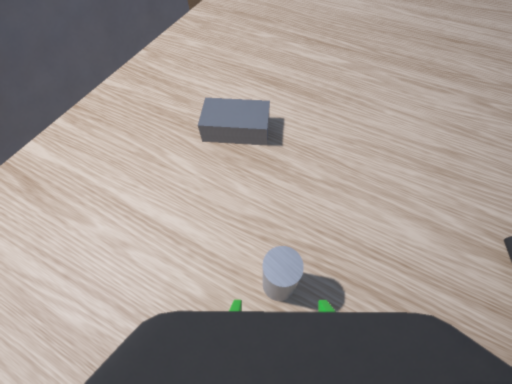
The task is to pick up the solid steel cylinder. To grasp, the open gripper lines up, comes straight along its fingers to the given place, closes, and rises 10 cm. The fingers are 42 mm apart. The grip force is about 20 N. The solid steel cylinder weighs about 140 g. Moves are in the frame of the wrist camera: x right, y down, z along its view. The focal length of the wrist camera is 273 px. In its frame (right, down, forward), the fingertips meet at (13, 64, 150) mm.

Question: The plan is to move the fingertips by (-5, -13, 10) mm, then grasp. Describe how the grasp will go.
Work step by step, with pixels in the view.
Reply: Open fingertips: (233, 279) and (305, 279)
Their height above the table: 29 mm
Way in: clear.
The fingers overlap it by 19 mm from their tips.
Width at the pads: 21 mm
Once gripped, the pads press on it head-on.
Weight: about 140 g
Center of mass: (280, 275)
The pads can hold that.
Answer: It's held firmly, and lifts cleanly.

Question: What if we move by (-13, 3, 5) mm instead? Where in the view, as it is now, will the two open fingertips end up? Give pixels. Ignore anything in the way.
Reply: (219, 310) and (293, 310)

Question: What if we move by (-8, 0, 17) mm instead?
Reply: (229, 297) and (298, 297)

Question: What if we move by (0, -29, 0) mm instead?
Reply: (242, 256) and (318, 256)

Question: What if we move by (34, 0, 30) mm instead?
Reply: (295, 289) and (359, 289)

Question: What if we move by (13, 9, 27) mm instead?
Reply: (263, 304) and (328, 304)
